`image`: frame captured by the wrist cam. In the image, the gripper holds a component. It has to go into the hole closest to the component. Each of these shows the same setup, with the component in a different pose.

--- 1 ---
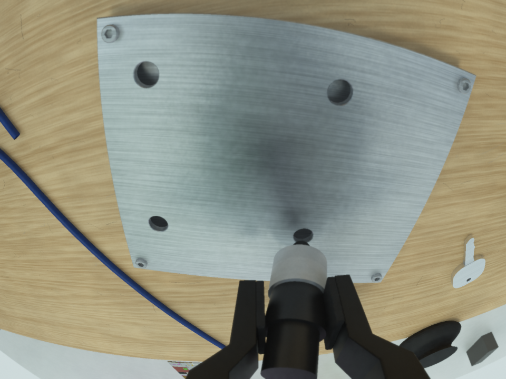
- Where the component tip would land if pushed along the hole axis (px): [299, 236]

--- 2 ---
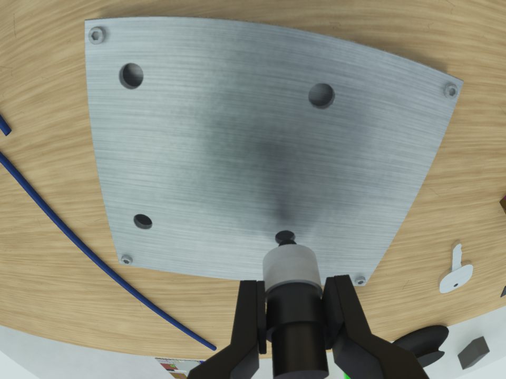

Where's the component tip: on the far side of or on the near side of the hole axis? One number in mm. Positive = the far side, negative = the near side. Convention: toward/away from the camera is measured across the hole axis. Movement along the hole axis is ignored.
-2.0

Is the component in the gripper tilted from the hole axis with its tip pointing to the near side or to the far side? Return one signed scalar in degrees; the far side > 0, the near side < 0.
-2
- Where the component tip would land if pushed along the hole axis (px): [286, 234]

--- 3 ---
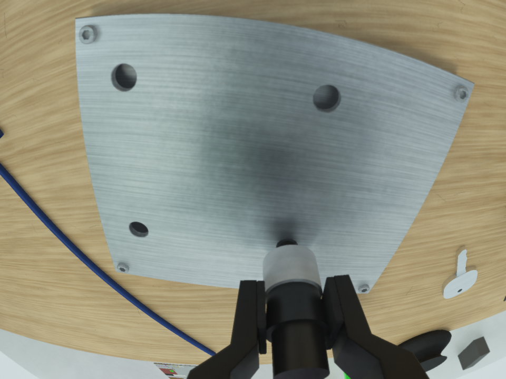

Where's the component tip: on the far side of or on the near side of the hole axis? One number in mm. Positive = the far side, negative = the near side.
-0.1

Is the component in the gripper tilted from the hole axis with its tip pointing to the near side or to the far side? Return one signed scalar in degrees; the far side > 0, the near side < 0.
0
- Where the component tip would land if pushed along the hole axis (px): [287, 246]

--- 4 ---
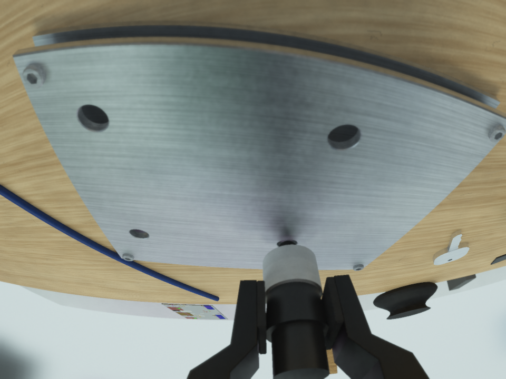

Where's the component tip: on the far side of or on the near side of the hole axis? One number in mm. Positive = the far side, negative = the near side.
-1.8

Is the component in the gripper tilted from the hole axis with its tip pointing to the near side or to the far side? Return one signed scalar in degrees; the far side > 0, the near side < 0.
20
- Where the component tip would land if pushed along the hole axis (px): [287, 242]

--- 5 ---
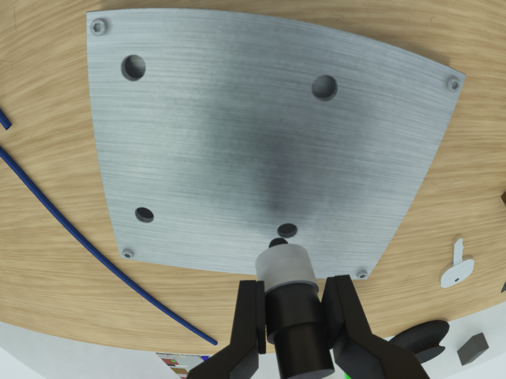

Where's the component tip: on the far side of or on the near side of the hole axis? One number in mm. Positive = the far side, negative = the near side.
-1.5

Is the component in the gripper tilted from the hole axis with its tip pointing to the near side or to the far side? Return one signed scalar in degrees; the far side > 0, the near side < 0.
-5
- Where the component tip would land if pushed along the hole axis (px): [276, 229]

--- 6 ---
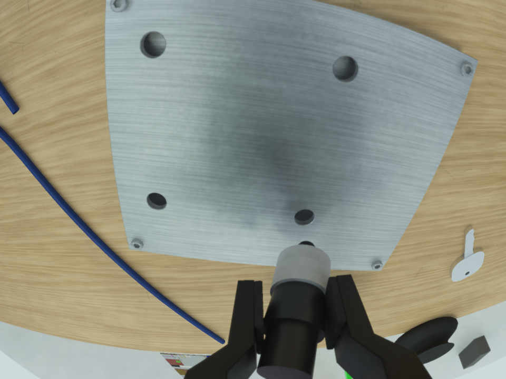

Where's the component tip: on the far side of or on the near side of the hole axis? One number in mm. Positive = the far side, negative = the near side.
7.2
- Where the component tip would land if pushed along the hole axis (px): [303, 231]

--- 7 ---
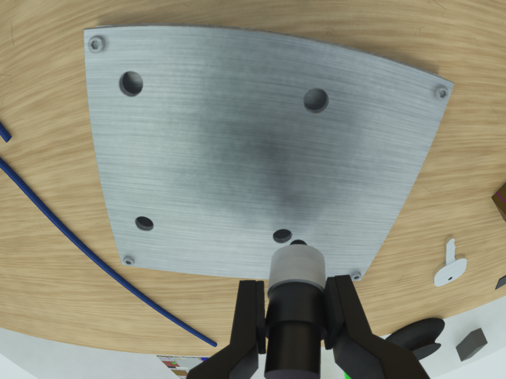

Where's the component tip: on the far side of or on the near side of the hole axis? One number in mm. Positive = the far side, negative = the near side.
-3.5
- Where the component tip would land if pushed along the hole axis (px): [295, 228]

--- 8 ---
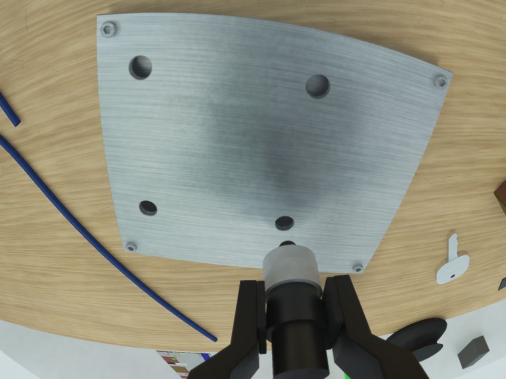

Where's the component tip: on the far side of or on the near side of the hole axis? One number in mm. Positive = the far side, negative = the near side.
0.0

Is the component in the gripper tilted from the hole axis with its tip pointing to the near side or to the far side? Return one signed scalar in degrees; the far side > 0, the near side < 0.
0
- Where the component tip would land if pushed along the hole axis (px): [284, 223]
